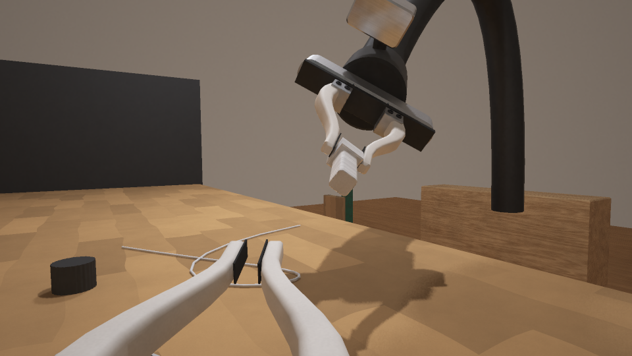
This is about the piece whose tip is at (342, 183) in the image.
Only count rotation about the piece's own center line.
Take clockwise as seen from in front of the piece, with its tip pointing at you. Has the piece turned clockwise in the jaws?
yes

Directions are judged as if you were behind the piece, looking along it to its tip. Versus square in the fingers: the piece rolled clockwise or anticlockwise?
anticlockwise

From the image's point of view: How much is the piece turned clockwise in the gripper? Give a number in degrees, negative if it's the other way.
+9

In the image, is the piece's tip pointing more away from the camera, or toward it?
toward
